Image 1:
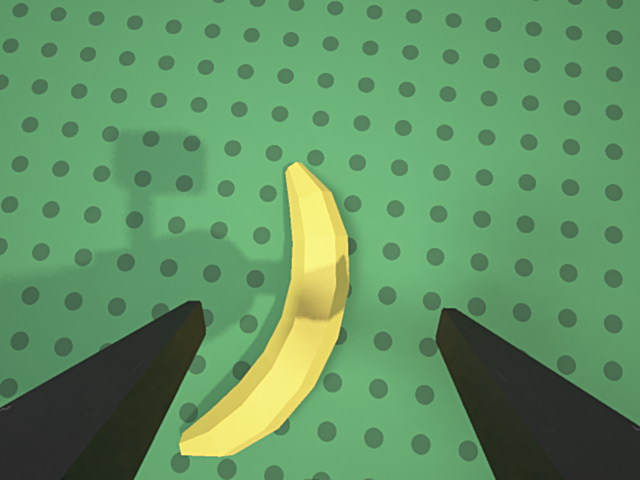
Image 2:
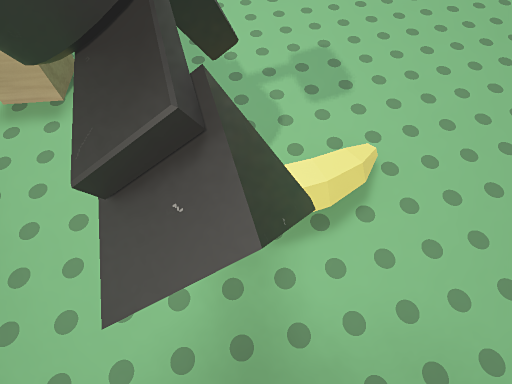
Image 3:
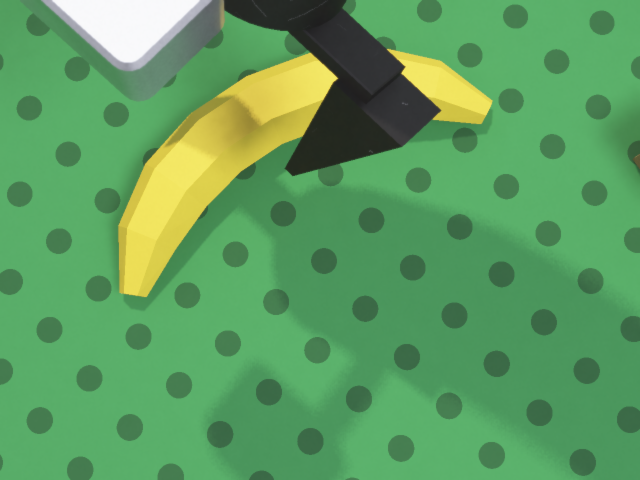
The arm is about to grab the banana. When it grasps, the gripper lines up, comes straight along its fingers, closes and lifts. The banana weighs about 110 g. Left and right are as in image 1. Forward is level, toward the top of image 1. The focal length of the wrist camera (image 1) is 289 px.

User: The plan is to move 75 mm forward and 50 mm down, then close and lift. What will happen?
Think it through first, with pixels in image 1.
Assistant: Open fingertips: (246, 167) and (397, 171)
Their height above the table: 31 mm
Way in: clear.
Between the pads: nothing. They close 7 mm to the side of it.
Answer: The fingers miss it, and close on air.
